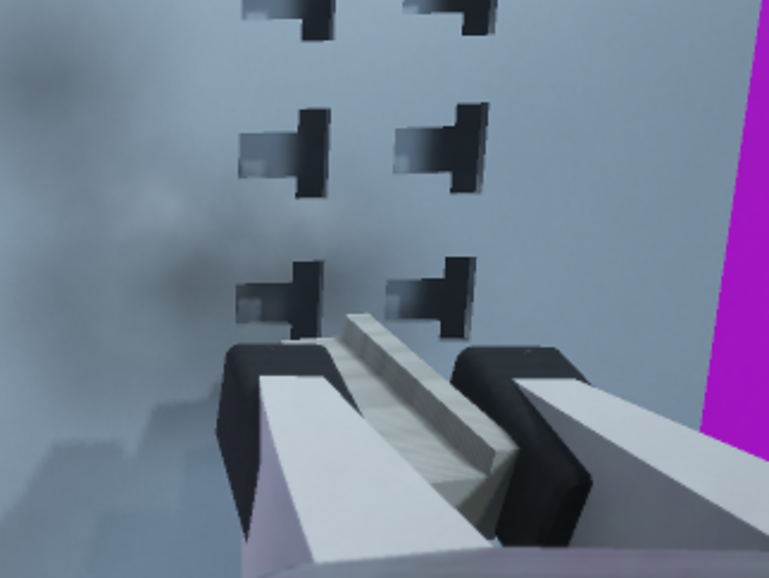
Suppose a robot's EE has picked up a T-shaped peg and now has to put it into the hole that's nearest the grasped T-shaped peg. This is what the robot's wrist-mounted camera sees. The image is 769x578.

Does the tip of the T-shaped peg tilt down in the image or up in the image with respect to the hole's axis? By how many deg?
Up, 13 degrees
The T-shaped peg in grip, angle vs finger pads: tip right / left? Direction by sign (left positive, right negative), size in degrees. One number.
12
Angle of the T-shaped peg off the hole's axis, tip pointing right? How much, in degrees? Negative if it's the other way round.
-12
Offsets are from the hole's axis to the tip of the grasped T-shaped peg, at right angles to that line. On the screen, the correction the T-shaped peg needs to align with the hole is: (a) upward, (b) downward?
(a) upward
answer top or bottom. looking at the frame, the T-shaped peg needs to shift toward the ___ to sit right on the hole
top
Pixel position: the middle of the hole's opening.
(279, 304)
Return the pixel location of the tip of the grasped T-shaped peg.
(318, 355)
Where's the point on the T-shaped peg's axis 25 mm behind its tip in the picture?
(452, 495)
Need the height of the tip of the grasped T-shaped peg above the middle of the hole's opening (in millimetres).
17.5 mm
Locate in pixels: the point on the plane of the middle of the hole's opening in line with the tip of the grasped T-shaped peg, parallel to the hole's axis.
(278, 317)
